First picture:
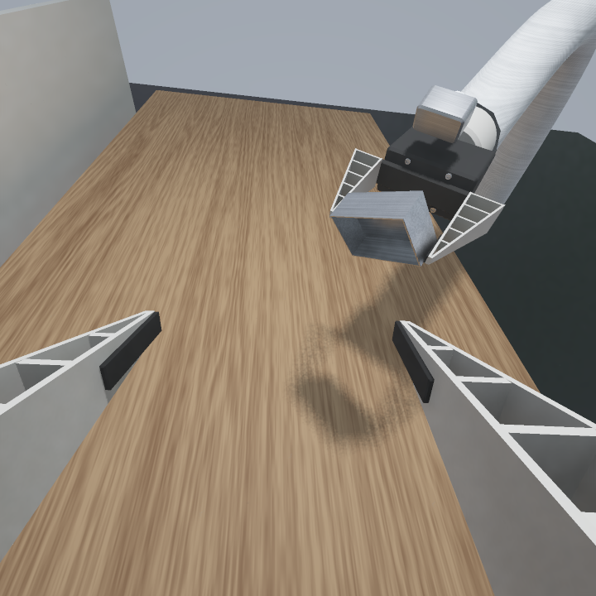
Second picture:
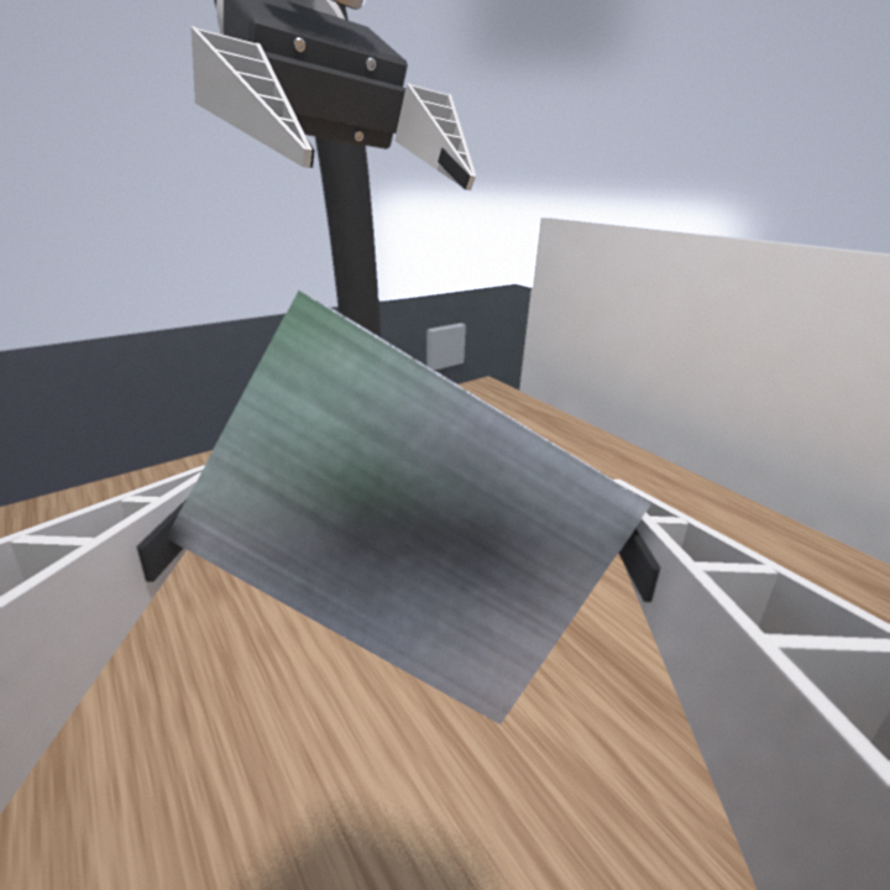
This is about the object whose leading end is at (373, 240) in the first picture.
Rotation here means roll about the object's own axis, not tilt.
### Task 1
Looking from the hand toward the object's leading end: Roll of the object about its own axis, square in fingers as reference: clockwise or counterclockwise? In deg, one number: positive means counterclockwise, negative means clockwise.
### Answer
-29
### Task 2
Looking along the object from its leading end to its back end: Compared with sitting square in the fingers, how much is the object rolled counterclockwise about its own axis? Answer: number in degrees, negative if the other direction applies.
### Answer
29
